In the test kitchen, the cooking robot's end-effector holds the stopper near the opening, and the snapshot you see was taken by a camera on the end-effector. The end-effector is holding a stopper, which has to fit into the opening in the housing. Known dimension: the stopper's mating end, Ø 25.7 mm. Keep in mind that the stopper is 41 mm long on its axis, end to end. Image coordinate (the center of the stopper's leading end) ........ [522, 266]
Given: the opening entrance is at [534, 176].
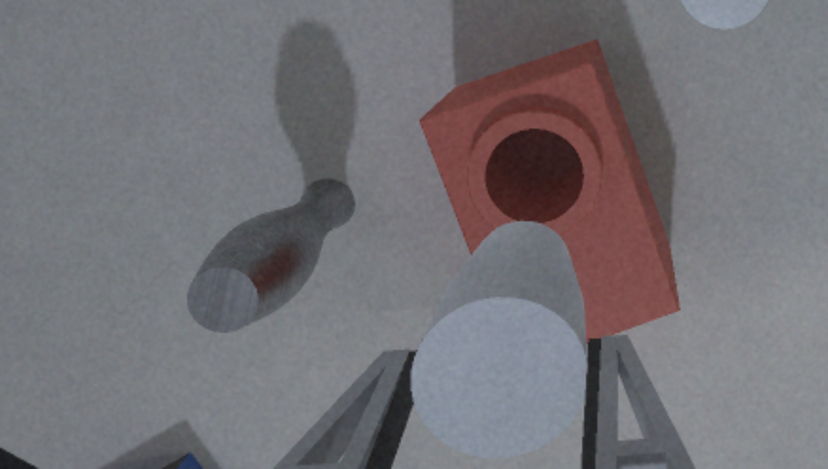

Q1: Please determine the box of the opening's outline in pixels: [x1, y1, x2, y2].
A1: [485, 128, 583, 223]

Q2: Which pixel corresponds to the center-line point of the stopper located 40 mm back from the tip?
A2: [501, 376]

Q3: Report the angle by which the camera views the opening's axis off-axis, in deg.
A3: 17.6°

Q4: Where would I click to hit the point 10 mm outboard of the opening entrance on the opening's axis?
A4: [530, 187]

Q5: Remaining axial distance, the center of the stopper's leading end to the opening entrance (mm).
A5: 53.4 mm

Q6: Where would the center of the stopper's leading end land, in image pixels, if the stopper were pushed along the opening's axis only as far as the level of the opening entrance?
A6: [546, 186]

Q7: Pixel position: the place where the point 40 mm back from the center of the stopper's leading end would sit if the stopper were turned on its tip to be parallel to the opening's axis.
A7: [492, 368]

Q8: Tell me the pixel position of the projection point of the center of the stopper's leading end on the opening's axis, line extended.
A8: [507, 252]

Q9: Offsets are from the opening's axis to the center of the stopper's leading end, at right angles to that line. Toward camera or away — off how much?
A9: 1.8 mm away from the camera.

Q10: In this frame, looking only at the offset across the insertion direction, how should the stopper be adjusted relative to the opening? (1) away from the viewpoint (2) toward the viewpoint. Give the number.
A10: 2

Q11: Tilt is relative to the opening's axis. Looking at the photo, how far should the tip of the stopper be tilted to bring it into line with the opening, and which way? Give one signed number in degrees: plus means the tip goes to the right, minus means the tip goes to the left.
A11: 2.5°

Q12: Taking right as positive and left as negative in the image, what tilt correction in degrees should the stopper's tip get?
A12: 2.5°

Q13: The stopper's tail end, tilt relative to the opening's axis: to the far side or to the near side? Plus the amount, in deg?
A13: far side, 1.5°
